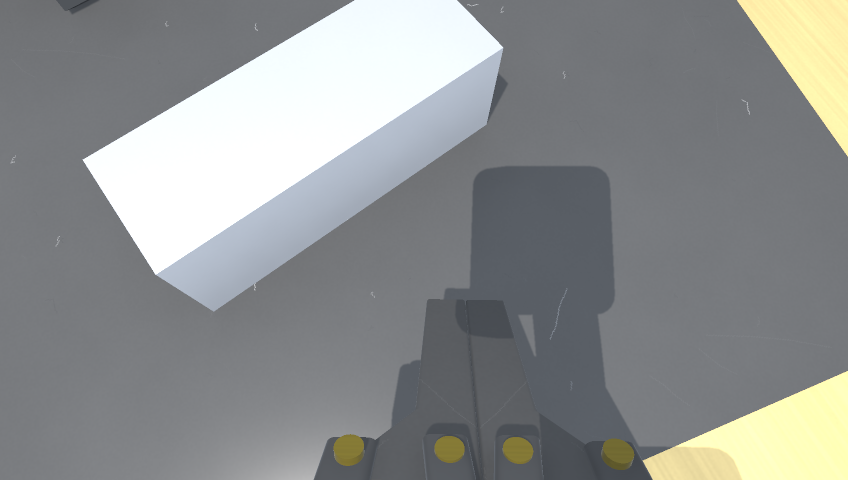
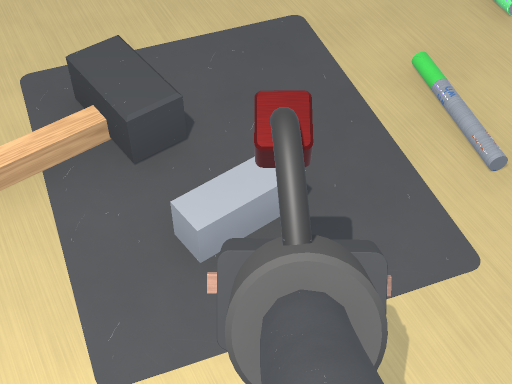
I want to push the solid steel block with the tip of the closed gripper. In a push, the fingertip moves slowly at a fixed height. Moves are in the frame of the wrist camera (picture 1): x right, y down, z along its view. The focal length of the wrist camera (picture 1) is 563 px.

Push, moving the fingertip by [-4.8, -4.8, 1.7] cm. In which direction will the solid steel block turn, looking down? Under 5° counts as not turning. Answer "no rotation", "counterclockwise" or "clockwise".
clockwise

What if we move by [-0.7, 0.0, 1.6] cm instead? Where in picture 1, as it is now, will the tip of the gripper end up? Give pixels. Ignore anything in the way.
[431, 310]

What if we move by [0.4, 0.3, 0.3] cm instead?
[481, 331]

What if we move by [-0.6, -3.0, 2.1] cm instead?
[435, 190]
